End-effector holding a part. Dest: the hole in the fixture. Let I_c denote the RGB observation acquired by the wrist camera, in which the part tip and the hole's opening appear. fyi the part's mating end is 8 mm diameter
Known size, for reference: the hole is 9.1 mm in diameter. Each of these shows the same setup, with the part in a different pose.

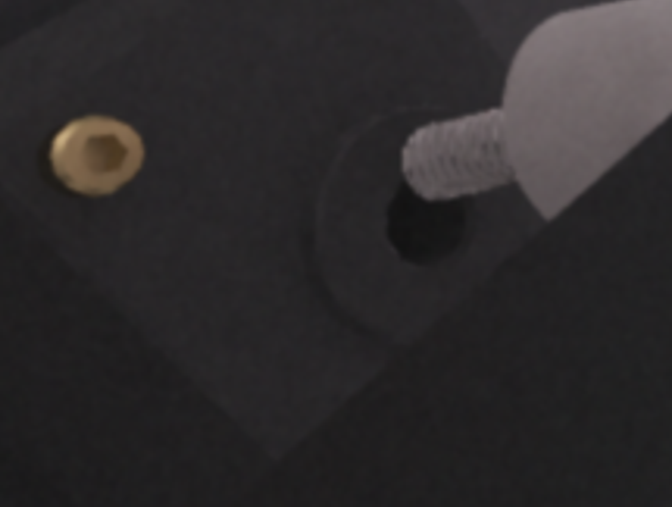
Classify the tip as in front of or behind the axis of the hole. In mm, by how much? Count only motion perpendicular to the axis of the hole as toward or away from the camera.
Behind, 1.1 mm

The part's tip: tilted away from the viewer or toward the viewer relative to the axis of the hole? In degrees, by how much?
Away, 1 deg

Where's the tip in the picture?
(435, 162)

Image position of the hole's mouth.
(433, 219)

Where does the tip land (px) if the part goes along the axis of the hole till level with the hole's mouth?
(433, 162)

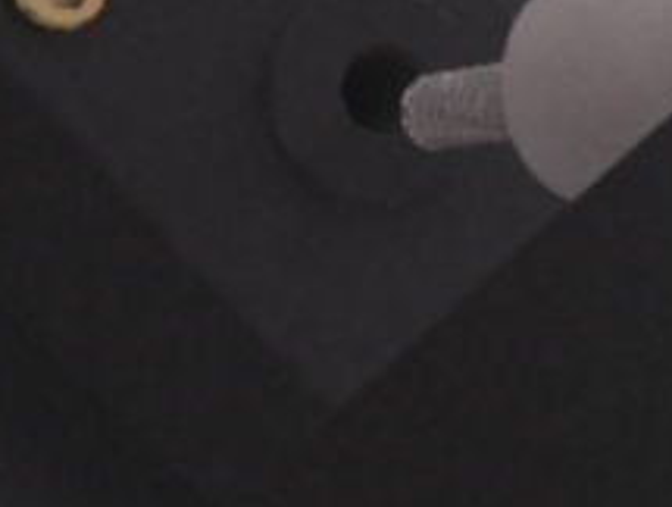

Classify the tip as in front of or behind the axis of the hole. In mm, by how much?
In front, 0.8 mm

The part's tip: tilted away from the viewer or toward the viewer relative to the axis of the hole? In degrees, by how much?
Away, 1 deg

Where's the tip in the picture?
(434, 111)

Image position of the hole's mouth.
(389, 91)

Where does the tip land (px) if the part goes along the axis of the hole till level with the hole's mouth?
(387, 120)

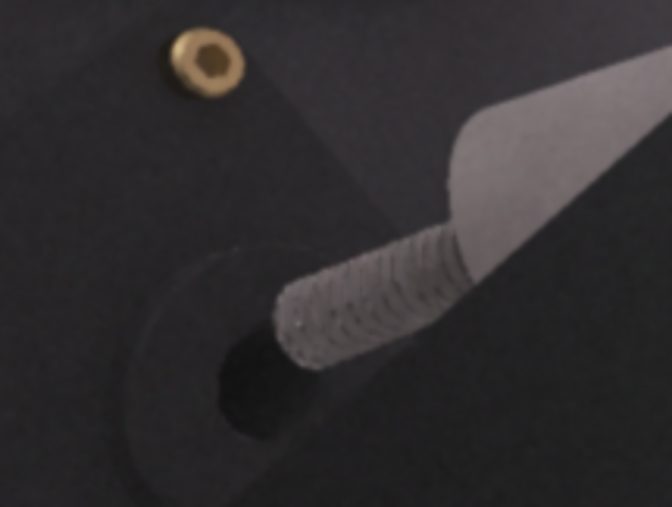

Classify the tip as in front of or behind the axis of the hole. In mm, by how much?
In front, 0.7 mm

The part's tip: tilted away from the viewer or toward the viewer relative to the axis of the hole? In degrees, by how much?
Toward, 9 deg

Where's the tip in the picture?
(309, 325)

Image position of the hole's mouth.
(277, 380)

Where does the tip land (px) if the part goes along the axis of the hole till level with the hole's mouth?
(263, 338)

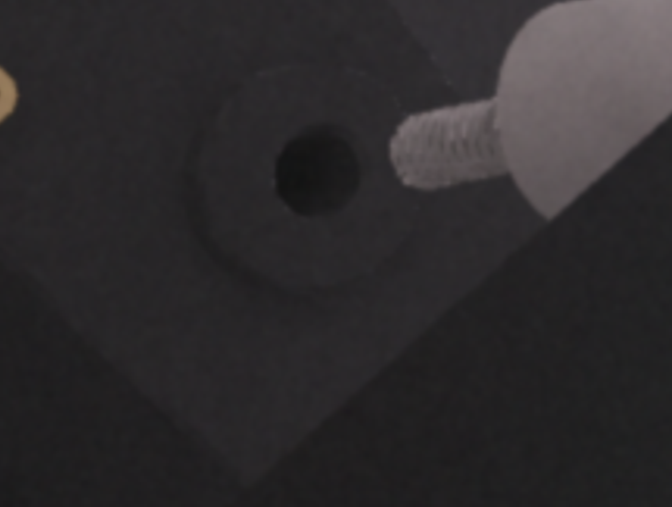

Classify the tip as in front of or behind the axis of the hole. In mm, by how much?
0.0 mm

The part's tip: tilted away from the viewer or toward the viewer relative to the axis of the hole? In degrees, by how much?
0 deg

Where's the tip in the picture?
(423, 151)

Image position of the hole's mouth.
(324, 173)

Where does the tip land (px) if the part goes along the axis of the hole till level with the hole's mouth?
(324, 173)

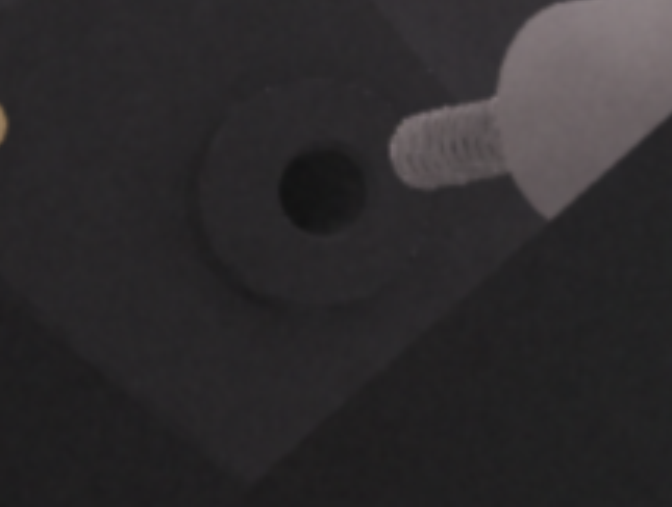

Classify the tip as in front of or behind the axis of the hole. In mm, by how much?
Behind, 1.6 mm

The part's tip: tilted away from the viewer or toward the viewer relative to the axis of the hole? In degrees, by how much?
0 deg

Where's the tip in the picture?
(423, 151)

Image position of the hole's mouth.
(330, 190)

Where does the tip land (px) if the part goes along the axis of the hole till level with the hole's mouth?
(341, 175)

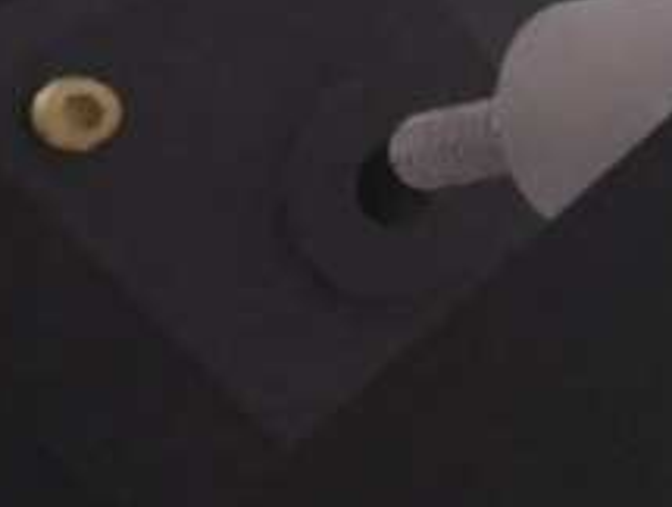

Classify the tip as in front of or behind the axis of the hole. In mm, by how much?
In front, 3.2 mm

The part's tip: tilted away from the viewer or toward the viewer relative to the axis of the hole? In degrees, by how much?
0 deg

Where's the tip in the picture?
(423, 151)

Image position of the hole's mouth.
(402, 185)

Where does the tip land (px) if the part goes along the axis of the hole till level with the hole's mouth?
(369, 163)

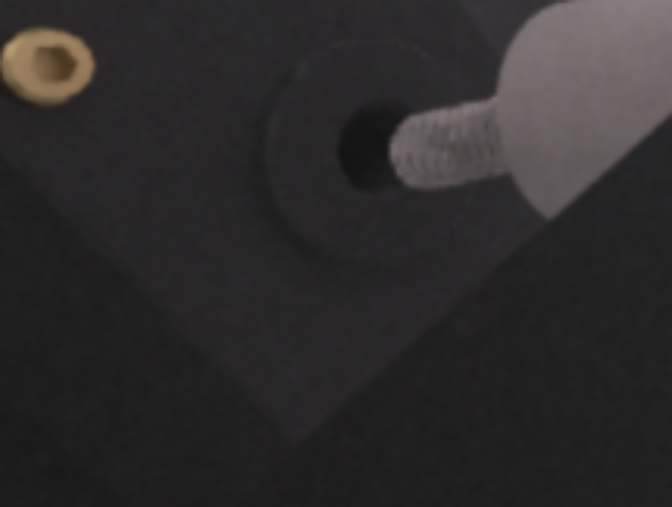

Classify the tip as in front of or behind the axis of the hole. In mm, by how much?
In front, 0.9 mm

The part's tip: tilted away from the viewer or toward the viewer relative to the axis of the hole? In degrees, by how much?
0 deg

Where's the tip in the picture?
(423, 152)

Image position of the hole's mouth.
(386, 149)

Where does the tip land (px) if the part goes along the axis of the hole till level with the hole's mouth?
(380, 161)

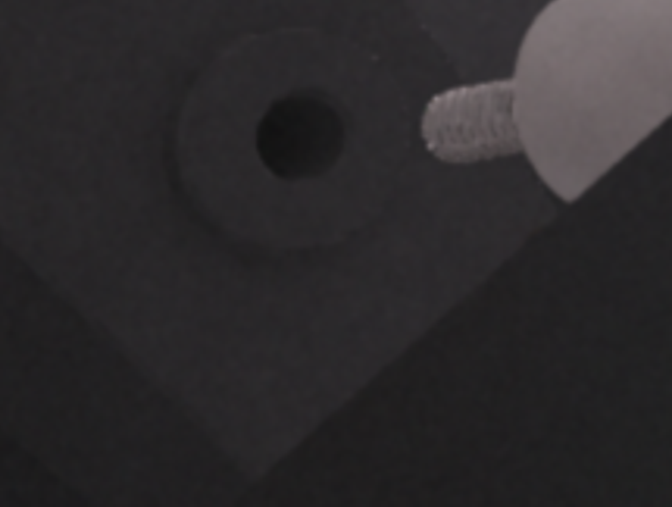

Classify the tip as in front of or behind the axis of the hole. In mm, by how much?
Behind, 3.5 mm

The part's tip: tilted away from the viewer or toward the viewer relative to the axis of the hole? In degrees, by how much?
0 deg

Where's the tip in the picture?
(455, 126)

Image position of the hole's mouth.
(307, 137)

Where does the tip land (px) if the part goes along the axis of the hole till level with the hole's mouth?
(342, 146)
